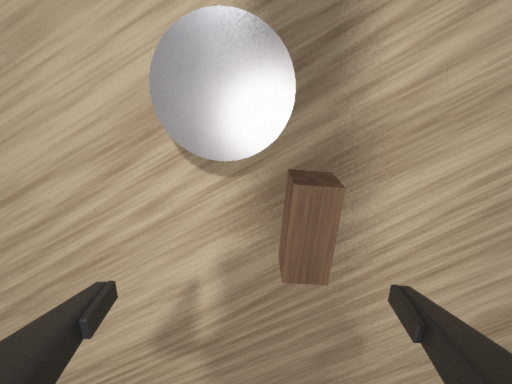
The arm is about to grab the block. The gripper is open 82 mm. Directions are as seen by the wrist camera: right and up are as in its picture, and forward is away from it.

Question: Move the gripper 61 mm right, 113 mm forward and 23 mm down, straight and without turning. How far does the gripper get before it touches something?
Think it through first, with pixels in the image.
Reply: Path of the gripper's tip: (253, 290) to (343, 268)
Height above the table: 143 mm to 44 mm
Nothing is in the way.
Answer: All the way

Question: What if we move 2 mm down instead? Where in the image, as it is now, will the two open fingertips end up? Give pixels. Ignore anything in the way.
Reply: (117, 293) and (388, 297)

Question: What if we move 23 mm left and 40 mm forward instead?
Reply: (107, 258) and (295, 261)
